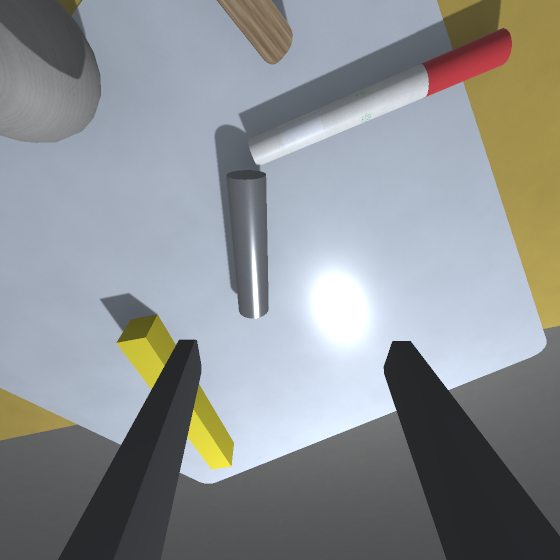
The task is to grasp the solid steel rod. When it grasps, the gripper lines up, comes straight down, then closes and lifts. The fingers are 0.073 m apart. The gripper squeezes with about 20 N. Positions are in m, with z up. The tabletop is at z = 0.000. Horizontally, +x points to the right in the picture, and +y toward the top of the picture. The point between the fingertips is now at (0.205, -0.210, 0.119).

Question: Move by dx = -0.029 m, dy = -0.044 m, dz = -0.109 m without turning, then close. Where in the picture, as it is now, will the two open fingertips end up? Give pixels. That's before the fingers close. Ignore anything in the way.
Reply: (200, 287) and (293, 288)

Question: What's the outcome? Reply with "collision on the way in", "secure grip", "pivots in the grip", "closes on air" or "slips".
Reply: secure grip

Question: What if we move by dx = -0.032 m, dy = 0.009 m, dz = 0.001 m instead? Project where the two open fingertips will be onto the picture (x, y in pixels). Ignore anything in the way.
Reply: (106, 339) and (308, 340)

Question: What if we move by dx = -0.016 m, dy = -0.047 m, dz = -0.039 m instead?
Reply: (198, 359) and (322, 360)
